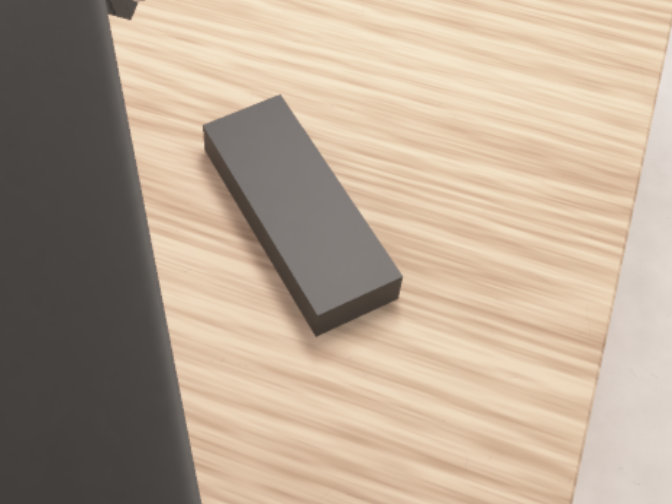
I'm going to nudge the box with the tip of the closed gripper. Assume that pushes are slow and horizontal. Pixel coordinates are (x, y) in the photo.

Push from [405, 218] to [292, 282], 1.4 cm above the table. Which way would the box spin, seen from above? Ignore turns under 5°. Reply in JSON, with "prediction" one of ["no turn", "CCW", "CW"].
{"prediction": "CW"}
